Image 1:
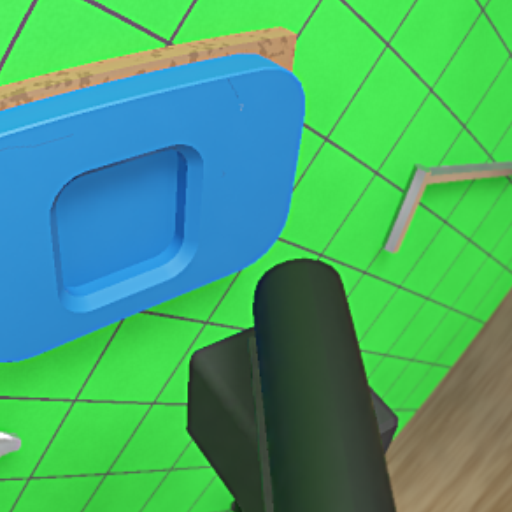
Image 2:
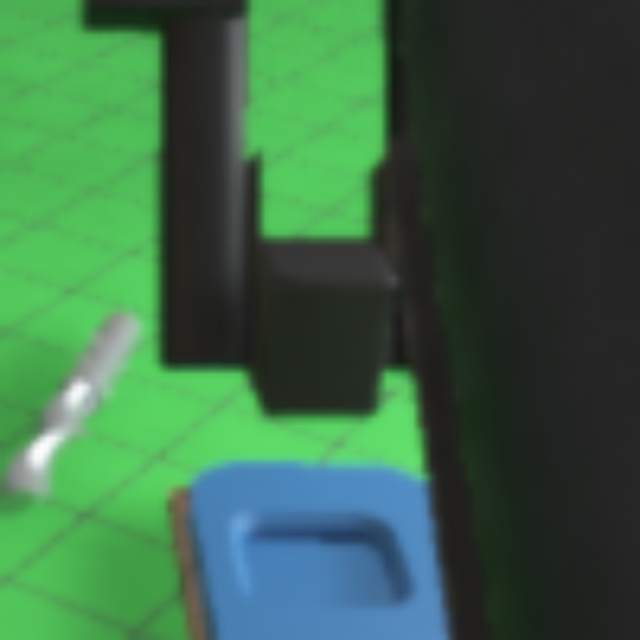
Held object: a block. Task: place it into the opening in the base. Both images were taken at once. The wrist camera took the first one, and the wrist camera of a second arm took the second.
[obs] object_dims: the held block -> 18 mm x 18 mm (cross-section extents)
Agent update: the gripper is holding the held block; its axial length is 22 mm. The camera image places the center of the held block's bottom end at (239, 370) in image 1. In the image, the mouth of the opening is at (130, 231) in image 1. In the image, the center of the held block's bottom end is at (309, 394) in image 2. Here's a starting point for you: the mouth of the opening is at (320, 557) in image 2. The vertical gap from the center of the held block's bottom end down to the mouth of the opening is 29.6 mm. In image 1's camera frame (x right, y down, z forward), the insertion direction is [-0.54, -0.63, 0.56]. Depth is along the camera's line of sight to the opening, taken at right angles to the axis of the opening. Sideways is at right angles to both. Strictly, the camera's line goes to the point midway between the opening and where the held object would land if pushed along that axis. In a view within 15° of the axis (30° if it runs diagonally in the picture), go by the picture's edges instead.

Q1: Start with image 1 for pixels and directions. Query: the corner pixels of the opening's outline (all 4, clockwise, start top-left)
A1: (59, 191), (195, 149), (188, 263), (70, 310)
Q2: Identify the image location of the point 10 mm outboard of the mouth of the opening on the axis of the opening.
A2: (164, 264)
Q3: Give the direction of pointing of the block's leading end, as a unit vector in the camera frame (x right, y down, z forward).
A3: [-0.49, -0.66, 0.58]
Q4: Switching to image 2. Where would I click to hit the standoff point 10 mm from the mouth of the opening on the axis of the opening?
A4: (327, 504)
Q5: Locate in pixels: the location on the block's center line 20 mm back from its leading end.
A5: (323, 270)
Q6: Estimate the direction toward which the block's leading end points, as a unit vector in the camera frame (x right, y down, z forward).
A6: [-0.05, 0.88, 0.47]
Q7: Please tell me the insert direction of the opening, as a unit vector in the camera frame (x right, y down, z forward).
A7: [-0.07, 0.85, 0.52]
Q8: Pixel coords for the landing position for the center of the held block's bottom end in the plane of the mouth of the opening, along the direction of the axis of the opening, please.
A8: (288, 558)
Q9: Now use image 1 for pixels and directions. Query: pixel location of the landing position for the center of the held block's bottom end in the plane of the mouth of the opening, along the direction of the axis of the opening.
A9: (132, 255)
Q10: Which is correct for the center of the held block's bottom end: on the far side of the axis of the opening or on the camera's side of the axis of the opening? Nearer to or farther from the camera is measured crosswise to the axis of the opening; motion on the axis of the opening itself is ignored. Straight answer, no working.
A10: far side
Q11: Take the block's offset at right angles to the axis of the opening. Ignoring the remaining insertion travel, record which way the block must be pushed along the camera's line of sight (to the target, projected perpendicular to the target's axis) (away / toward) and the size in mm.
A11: Toward, 4.6 mm
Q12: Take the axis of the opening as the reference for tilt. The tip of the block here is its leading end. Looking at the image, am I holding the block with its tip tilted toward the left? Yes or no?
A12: No
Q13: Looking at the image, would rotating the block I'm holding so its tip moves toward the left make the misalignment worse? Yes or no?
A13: No
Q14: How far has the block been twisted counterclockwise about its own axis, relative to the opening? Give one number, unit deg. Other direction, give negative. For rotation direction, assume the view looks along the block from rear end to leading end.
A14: +2
